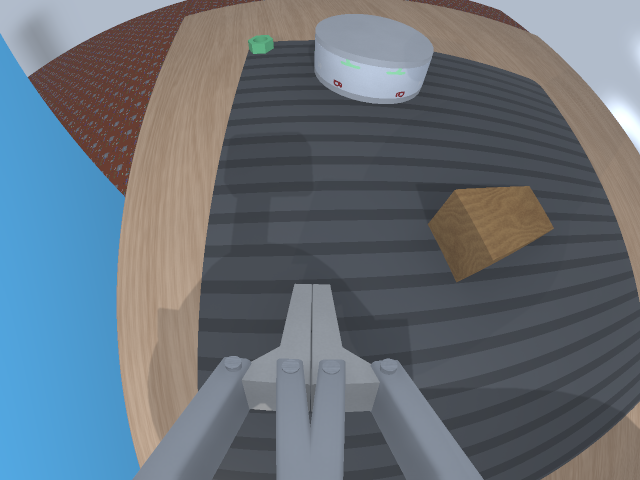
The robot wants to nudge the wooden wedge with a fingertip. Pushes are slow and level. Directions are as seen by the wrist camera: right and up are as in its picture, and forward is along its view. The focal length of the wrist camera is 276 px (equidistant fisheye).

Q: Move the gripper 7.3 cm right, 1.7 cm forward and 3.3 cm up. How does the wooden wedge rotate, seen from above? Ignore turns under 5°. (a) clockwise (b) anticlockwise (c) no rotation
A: a

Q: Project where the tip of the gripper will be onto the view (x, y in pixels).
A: (459, 221)

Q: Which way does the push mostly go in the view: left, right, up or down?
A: right

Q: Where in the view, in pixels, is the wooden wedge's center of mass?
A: (496, 224)
